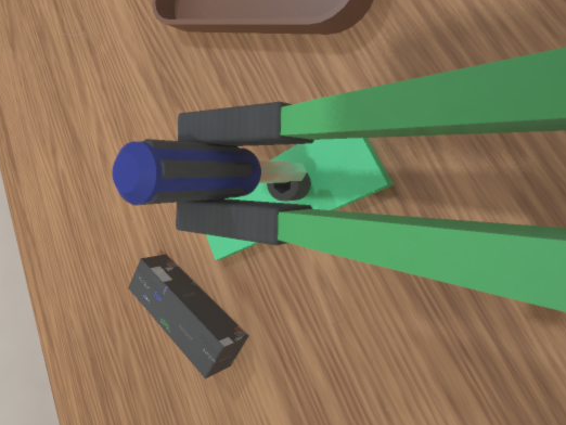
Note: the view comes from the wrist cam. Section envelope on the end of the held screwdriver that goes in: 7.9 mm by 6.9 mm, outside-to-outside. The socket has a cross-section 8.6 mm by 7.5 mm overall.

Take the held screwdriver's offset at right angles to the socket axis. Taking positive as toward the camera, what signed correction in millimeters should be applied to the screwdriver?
-9.3 mm
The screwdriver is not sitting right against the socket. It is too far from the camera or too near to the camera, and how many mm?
Too near to the camera, by 9.3 mm.
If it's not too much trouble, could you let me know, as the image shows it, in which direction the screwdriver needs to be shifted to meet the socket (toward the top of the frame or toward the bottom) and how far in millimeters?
Toward the bottom of the frame, 4.8 mm
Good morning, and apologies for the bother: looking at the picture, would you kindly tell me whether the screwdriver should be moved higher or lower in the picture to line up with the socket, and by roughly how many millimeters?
Lower, by 4.8 mm
